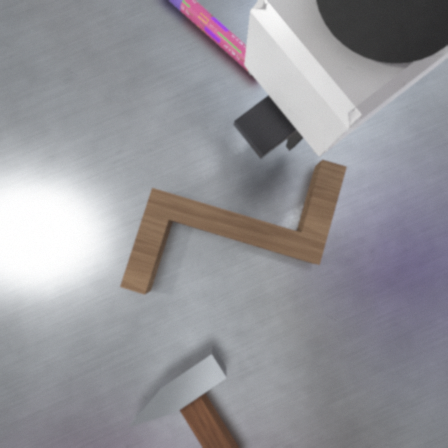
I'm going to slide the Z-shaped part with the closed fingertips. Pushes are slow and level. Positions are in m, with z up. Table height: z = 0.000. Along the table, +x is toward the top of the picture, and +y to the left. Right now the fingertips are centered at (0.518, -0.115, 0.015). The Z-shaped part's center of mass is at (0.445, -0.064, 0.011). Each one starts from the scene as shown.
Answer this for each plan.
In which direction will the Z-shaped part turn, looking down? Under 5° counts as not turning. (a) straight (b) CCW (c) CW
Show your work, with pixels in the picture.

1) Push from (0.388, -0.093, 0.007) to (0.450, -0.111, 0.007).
Center of mass: (234, 226)
Path: (266, 289) to (285, 222)
Looking along the push, its line passes 0.044 m right of the center of mass.
Pushing on the right turns it counterclockwise.
Answer: b

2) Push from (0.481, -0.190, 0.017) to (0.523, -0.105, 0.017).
Center of mass: (234, 226)
Path: (374, 185) to (278, 141)
Looking along the push, its line passes 0.088 m right of the center of mass.
Pushing on the right turns it counterclockwise.
Answer: b

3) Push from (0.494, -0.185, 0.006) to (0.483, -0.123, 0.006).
Center of mass: (234, 226)
Path: (362, 174) to (296, 186)
Looking along the push, its line passes 0.027 m right of the center of mass.
Pushing on the right turns it counterclockwise.
Answer: b

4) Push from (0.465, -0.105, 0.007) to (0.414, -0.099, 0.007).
Center of mass: (234, 226)
Path: (277, 205) to (272, 260)
Looking along the push, its line passes 0.038 m left of the center of mass.
Pushing on the left turns it clockwise.
Answer: c

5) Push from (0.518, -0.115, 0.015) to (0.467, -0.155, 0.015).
Center of mass: (234, 226)
Path: (289, 147) to (334, 202)
Looking along the push, its line passes 0.085 m left of the center of mass.
Pushing on the left turns it clockwise.
Answer: c

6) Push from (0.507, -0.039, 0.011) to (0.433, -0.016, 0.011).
Center of mass: (234, 226)
Path: (207, 159) to (182, 240)
Looking along the push, its line passes 0.042 m right of the center of mass.
Pushing on the right turns it counterclockwise.
Answer: b

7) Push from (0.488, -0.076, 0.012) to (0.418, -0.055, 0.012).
Center of mass: (234, 226)
Path: (247, 180) to (224, 256)
Looking along the push, its line passes 0.001 m right of the center of mass.
That leaves almost no lever to turn it.
Answer: a

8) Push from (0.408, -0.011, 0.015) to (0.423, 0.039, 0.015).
Center of mass: (234, 226)
Path: (175, 267) to (119, 250)
Looking along the push, its line passes 0.050 m left of the center of mass.
Pushing on the left turns it clockwise.
Answer: c
